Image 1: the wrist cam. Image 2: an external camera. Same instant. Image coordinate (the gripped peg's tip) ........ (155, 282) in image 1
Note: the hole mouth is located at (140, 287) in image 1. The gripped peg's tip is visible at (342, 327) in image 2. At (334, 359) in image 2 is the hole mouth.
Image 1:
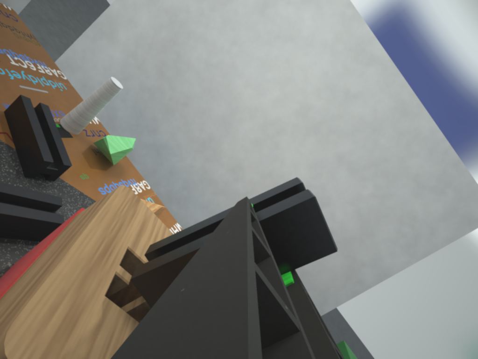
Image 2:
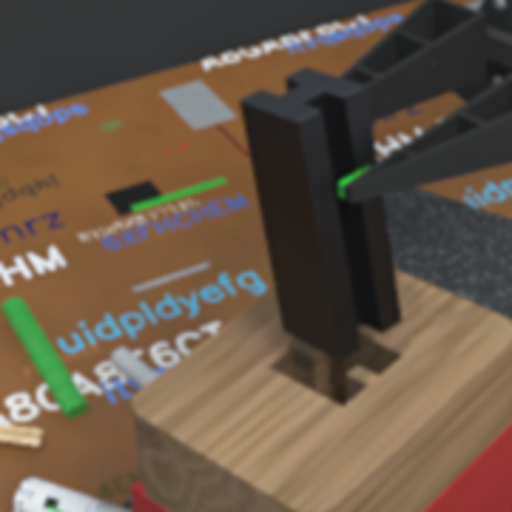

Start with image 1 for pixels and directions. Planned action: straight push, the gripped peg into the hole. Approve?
No. Tilt the gripped peg's back end 6° toward the top of the picture and 5° toward the viewer, pivoting on its tip. Roll it 8° anticlockwise, as seen from its back end. Shift the gripped peg 1.6 mm toward the top of the picture and 4.2 mm away from the viewer. Then slide it straight in.
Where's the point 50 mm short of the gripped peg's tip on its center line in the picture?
(231, 248)
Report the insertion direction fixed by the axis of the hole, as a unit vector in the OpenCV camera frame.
[-0.84, 0.52, 0.16]
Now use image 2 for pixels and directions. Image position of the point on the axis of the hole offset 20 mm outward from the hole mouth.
(332, 318)
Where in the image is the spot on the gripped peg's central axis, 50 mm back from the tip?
(323, 216)
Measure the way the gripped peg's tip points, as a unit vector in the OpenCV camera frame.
[0.19, 0.91, 0.38]
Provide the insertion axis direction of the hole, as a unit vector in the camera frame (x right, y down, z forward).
[0.09, 0.89, 0.45]
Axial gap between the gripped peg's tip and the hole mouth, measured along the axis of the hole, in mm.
13.3 mm
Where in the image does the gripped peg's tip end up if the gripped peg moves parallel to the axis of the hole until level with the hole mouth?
(343, 354)
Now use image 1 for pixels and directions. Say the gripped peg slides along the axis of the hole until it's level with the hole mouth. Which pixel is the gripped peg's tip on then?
(137, 292)
